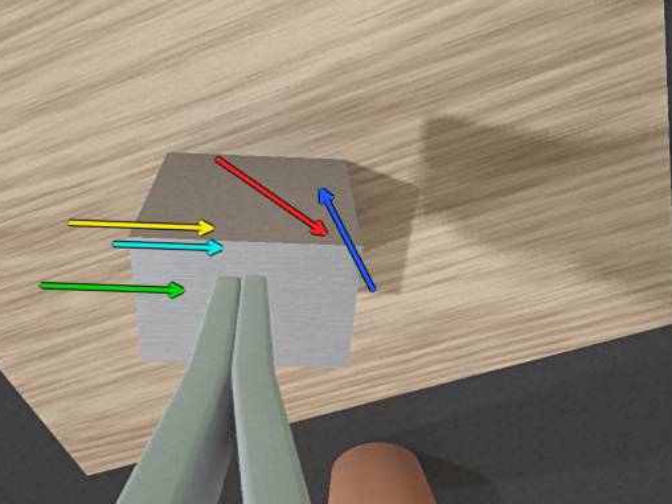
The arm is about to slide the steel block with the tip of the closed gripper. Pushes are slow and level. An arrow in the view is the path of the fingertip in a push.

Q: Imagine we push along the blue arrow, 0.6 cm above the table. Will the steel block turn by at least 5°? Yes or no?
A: Yes

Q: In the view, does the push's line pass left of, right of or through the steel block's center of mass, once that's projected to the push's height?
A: Right of it

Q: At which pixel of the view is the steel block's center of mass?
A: [251, 252]

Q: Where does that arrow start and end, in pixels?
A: From [372, 289] to [321, 190]
